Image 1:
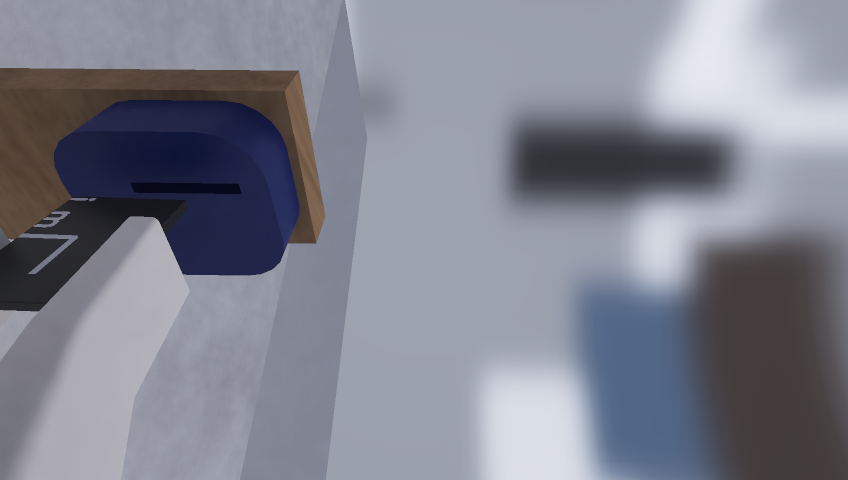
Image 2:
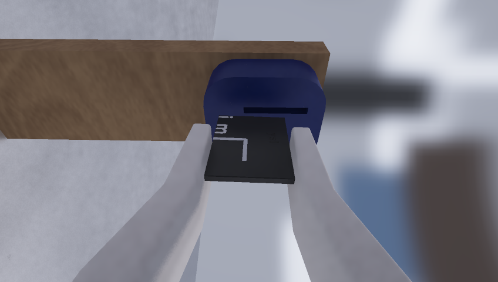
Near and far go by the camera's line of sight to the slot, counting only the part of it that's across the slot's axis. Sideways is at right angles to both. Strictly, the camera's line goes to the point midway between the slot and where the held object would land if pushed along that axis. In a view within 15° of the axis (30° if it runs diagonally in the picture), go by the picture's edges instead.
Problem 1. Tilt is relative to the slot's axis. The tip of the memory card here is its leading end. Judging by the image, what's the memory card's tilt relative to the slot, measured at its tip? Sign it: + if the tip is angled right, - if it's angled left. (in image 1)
4°

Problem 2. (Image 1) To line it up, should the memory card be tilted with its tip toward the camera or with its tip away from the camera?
Tilt it 3° with its tip toward the camera.

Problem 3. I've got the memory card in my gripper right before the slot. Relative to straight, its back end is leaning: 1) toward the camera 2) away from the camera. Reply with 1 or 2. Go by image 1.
1

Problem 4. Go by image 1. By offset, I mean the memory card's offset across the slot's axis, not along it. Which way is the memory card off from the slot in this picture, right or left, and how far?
Left, 6 mm
